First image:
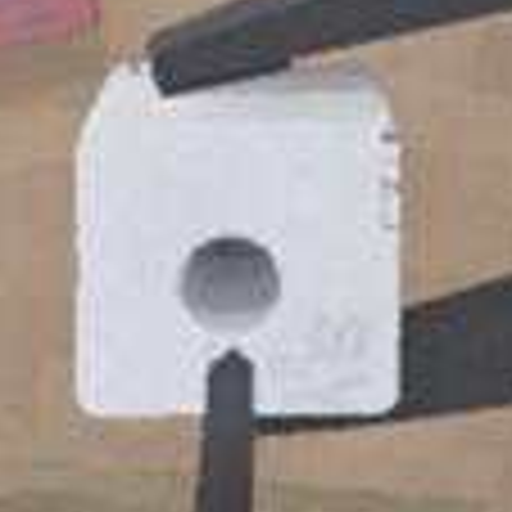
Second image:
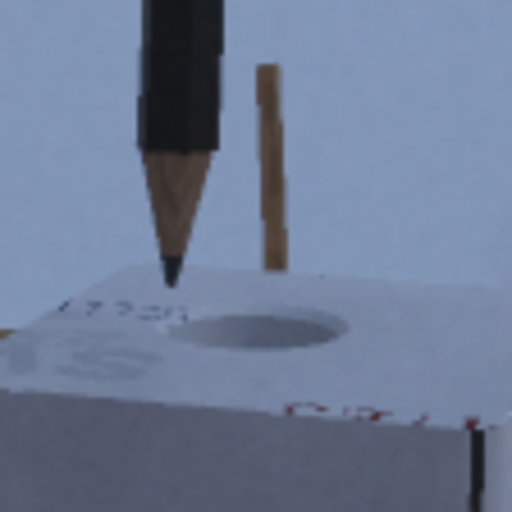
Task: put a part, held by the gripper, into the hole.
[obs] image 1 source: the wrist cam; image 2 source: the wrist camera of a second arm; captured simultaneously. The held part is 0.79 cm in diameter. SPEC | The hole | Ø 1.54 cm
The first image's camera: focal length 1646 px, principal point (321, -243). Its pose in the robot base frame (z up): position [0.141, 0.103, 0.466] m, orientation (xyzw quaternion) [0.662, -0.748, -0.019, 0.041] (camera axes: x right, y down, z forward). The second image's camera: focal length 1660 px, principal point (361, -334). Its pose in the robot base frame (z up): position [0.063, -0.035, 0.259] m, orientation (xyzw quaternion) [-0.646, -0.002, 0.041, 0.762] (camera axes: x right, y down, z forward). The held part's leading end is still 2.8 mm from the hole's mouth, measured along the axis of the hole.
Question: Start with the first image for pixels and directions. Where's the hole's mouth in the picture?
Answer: (230, 288)

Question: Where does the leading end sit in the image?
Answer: (234, 344)

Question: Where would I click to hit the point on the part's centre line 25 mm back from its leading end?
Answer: (230, 412)

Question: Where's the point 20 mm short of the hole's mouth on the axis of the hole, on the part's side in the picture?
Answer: (227, 335)

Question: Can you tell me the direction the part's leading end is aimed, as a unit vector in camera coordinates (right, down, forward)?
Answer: [-0.03, 0.00, 1.00]

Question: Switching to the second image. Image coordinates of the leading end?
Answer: (171, 287)

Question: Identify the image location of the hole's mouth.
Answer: (253, 325)

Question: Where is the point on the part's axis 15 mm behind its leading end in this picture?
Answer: (178, 116)

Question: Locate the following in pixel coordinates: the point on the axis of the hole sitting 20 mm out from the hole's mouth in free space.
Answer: (261, 95)

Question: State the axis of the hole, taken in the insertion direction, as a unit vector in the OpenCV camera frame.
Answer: [-0.03, 0.99, -0.15]

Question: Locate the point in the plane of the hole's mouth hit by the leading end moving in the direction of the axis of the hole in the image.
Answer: (169, 320)

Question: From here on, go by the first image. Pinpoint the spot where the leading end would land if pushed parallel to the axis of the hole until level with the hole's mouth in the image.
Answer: (234, 338)
